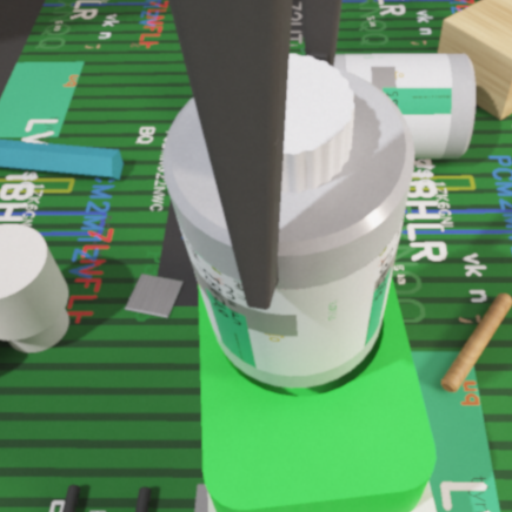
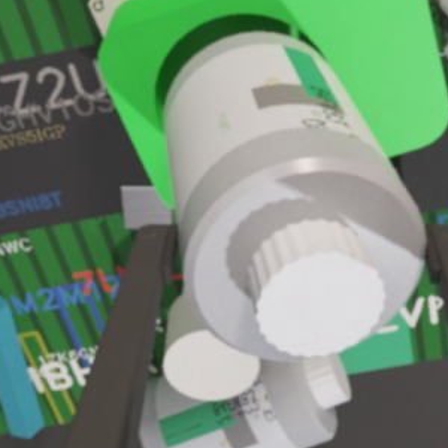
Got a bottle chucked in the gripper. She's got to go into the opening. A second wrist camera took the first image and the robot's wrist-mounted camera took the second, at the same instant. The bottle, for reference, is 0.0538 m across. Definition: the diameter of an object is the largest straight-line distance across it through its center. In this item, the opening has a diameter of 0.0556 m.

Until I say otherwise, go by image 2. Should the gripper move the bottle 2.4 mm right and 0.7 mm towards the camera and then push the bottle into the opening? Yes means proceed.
No. That move goes the wrong way. Swing the bottle's rear end 7 degrees left, pivoting on its leading end. Shift the bottle 2.4 mm left and 0.7 mm towards the camera. Then slide it straight in.

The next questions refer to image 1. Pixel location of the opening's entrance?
(300, 320)

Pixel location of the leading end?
(296, 309)

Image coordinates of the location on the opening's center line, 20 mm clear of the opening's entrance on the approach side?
(299, 285)

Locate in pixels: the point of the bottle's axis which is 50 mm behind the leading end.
(291, 220)

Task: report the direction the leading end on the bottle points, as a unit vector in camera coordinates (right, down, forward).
[0.03, 0.50, 0.87]

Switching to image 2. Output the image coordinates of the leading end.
(254, 117)

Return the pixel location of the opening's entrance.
(245, 101)

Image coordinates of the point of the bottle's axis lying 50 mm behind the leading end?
(284, 204)

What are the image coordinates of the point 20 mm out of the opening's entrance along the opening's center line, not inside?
(246, 131)

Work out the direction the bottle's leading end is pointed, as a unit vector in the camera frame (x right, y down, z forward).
[-0.17, -0.53, 0.83]

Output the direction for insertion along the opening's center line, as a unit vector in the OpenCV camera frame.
[-0.05, -0.55, 0.83]

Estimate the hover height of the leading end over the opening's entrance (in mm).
10.1 mm

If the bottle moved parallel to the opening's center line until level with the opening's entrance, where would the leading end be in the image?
(253, 103)

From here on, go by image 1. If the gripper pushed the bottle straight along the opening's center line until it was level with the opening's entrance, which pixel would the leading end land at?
(297, 326)

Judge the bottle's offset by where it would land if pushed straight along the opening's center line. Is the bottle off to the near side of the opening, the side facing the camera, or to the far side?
near

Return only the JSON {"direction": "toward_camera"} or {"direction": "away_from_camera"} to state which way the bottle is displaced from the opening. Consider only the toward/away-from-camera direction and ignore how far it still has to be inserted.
{"direction": "toward_camera"}
